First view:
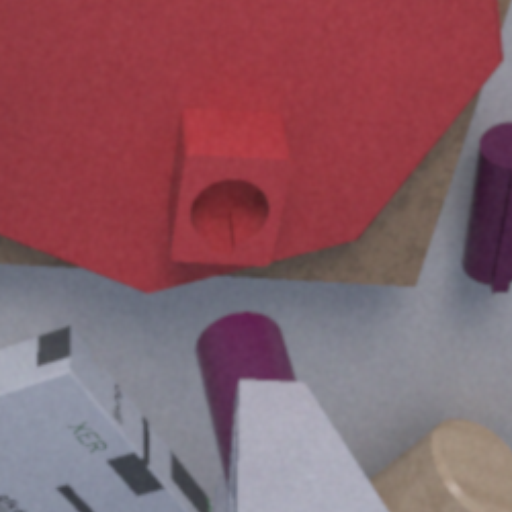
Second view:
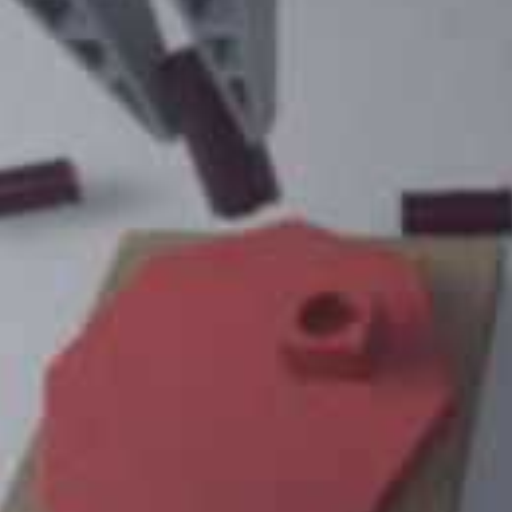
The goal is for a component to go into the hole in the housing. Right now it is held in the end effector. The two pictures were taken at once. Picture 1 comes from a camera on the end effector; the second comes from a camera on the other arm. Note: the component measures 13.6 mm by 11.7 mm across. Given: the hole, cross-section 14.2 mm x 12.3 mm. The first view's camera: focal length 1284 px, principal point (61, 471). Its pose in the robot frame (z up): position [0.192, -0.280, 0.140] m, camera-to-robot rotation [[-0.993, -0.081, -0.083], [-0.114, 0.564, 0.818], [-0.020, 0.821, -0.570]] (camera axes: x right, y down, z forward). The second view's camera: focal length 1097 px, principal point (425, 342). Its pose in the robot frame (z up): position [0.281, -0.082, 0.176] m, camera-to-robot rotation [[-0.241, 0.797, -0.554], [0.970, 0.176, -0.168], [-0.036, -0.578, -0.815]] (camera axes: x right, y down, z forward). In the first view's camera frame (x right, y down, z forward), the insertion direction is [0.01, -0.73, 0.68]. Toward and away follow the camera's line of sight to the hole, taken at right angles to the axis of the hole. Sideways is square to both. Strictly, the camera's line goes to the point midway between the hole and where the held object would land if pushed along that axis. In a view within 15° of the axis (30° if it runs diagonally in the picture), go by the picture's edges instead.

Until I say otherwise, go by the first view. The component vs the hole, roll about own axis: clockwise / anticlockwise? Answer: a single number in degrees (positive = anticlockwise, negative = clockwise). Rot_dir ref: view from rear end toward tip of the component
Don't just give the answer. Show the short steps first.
Across its tip, its midline runs from (195, 346) to (281, 344)
Matched to the hole, that would run from (195, 346) to (281, 344)
So it's rolled about 0°
Answer: 0
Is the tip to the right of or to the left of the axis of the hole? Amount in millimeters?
left, 1.1 mm
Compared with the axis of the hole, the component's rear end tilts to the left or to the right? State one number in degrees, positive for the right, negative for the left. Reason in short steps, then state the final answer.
Tip at (238, 345)
10 mm back along its center line: (253, 398)
If it were straight, that would be at (245, 397)
The difference has a component of 7.7 px to the right
At about 7.96 px/mm, that's 7.7 / 7.96 = 1.0 mm
Its rear end leans asin(1.0 / 10) = 6° that way, so its tip points to the left
Answer: 6
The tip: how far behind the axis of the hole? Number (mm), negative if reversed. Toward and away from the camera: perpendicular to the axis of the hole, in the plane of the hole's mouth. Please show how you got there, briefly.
The first view: tip at (238, 345), hole at (229, 212)
The second view: tip at (239, 198), hole at (324, 314)
Let g be the gap along the axis, d the offset away from the first view's camera, and s the offset to the right in the first view
s ≈ -1.1 mm
In the first view it looks 17.3 mm out along the axis: 0.59 g + 0.81 d = 17.3
In the second view it looks 25.5 mm out along the axis: 0.66 g - 0.21 d + 0.72 s = 25.5
Solving: g = 37.9 mm, d = -6.2 mm
Answer: -6.2
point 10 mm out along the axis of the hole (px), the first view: (234, 251)
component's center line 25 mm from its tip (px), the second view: (198, 83)
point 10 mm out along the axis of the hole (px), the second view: (312, 284)
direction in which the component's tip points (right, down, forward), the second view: [0.15, 0.67, 0.73]
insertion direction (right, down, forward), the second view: [0.18, 0.59, 0.79]
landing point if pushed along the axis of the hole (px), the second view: (295, 323)
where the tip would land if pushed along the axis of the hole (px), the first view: (218, 179)
